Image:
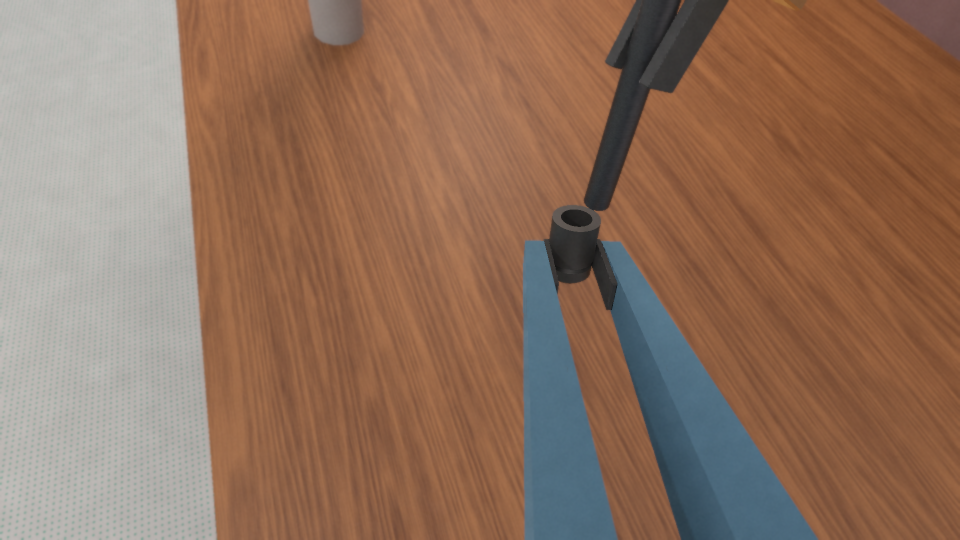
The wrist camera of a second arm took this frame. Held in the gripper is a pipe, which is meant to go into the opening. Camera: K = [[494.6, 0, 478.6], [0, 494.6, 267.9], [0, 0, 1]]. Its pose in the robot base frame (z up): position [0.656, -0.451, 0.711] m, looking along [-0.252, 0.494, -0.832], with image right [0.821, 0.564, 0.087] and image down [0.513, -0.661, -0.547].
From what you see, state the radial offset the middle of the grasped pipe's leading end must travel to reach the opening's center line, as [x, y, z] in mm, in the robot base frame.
[-5.4, -0.9, -1.1]
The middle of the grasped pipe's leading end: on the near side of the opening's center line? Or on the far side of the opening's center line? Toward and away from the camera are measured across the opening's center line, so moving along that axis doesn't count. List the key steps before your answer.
Tip at (596, 202), opening at (576, 217)
Gap along the axis ≈ 7.8 mm
Pushed straight in, it lands at (592, 222)
Its miss has a component of 1.7 px to the near side
Scale that way ≈ 1.63 px/mm
Offset = 1.7 / 1.63 = 1.0 mm
Answer: Near side
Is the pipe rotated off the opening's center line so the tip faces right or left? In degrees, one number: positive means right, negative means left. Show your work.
Tip at (596, 202)
50 mm back along its center line: (645, 50)
If it were straight, that would be at (629, 36)
The difference has a component of 17.3 px right
At about 4.09 px/mm, that's 17.3 / 4.09 = 4.2 mm
Its rear end leans asin(4.2 / 50) = 5° that way, so its tip points left
Answer: -5
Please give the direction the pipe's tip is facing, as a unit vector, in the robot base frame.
[0.09, -0.08, -0.99]
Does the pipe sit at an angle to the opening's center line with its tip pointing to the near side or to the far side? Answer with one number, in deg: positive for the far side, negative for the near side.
+10
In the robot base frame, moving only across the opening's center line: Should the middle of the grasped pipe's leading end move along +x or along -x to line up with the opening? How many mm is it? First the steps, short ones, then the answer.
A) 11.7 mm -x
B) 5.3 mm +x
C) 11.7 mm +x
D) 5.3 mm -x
Move right ≈ -5.4 mm, along [0.93, 0.33, 0.14]
Move to the far side ≈ 1.0 mm, along [-0.29, 0.92, -0.27]
x: -5.4 × 0.93 + 1.0 × -0.29 = -5.3 mm
Answer: D
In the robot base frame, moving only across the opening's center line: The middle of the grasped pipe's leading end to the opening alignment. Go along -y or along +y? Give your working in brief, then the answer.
Move right ≈ -5.4 mm, along [0.93, 0.33, 0.14]
Move to the far side ≈ 1.0 mm, along [-0.29, 0.92, -0.27]
y: -5.4 × 0.33 + 1.0 × 0.92 = -0.9 mm
Answer: -y
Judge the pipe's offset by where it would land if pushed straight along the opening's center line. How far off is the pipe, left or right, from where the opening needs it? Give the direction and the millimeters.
5.4 mm right
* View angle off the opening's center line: 57 degrees
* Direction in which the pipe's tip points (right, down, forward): [-0.06, 0.64, 0.77]
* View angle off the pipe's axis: 50 degrees
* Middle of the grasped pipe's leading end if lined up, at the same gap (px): (580, 197)
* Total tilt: 11 degrees
